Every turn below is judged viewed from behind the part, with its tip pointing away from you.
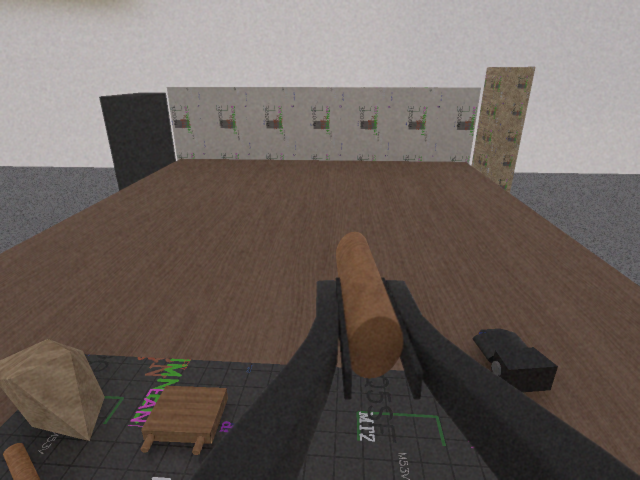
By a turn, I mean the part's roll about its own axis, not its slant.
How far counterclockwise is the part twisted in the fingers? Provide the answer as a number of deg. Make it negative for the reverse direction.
-15
